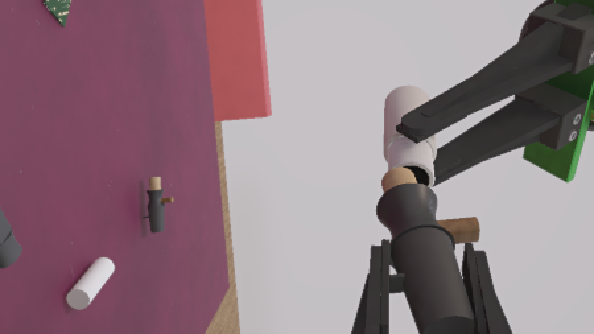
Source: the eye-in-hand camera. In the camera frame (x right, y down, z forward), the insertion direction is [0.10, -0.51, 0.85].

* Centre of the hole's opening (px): (411, 179)
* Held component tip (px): (397, 180)
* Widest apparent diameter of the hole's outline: 37 px
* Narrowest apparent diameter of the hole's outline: 28 px
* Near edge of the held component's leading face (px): (397, 167)
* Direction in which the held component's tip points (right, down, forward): [-0.10, -0.49, 0.86]
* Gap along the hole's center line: 2.8 mm
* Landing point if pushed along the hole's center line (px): (397, 173)
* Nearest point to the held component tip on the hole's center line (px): (411, 186)
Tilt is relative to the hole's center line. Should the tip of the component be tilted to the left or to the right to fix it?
The tip should be tilted to the right.
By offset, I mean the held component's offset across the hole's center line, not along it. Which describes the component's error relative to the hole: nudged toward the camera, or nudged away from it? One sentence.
It's nudged toward the camera.
